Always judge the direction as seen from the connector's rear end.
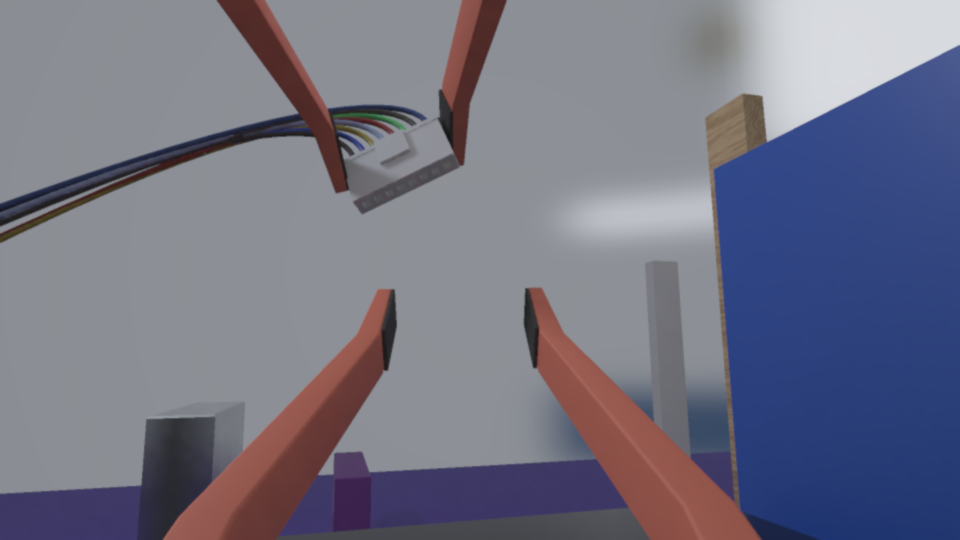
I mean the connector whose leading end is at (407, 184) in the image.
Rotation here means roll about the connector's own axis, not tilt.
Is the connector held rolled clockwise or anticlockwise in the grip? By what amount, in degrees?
Clockwise, 18°
